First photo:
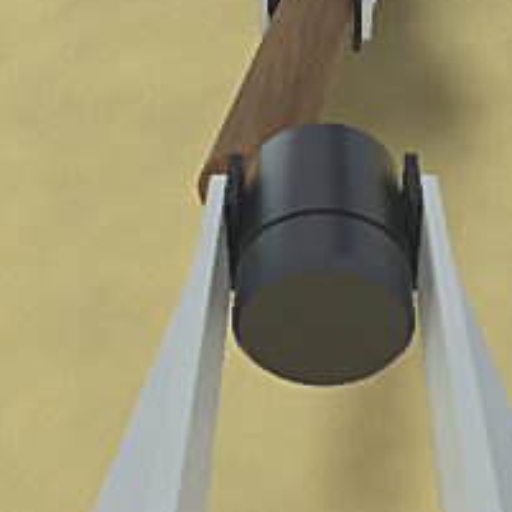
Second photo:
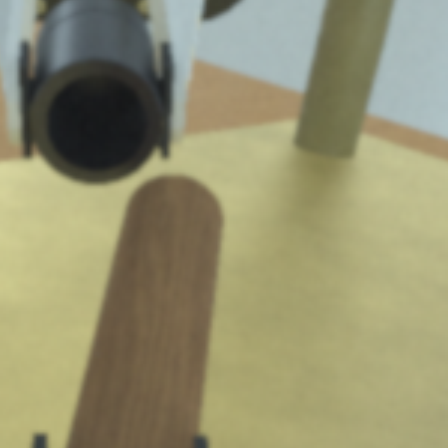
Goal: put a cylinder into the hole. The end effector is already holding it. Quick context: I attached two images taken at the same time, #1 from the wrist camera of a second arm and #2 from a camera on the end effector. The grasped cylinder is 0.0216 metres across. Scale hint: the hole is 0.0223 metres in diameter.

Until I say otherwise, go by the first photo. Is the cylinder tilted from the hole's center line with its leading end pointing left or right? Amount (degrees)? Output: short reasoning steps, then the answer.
Leading end at (246, 194)
50 mm back along its center line: (290, 79)
If it were straight, that would be at (259, 78)
The difference has a component of 30.4 px right
At about 3.86 px/mm, that's 30.4 / 3.86 = 7.9 mm
Its rear end leans asin(7.9 / 50) = 9° that way, so its leading end points left
Answer: 9 deg left
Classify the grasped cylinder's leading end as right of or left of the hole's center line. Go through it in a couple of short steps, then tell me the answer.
Leading end at (246, 194), hole at (323, 185)
Gap along the axis ≈ 15.7 mm
Pushed straight in, it lands at (241, 241)
Its miss has a component of 78.6 px left
Scale that way ≈ 5.09 px/mm
Offset = 78.6 / 5.09 = 15.4 mm
Answer: left
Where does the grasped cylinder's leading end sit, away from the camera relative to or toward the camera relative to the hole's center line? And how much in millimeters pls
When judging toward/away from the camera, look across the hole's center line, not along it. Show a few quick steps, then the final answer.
The first photo: leading end at (246, 194), hole at (323, 185)
The second photo: leading end at (173, 220), hole at (96, 124)
Let g be the gap along the axis, d the offset away from the first photo's camera, and s the offset to the right in the first photo
s ≈ -15.5 mm
In the first photo it looks -2.0 mm out along the axis: 0.6 g - 0.8 d - 0.06 s = -2.0
In the second photo it looks 20.0 mm out along the axis: 0.43 g + 0.9 d + 0.05 s = 20.0
Solving: g = 15.8 mm, d = 15.5 mm
Answer: 15.5 mm away
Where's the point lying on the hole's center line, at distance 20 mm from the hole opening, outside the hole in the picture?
(323, 128)
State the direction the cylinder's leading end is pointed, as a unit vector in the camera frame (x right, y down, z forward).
[-0.16, 0.61, -0.78]
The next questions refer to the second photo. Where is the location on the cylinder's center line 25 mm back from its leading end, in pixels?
(162, 283)
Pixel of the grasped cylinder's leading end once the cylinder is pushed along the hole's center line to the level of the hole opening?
(169, 184)
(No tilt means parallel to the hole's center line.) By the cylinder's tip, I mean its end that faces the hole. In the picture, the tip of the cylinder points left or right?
right
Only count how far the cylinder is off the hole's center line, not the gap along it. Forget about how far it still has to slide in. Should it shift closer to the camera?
Yes
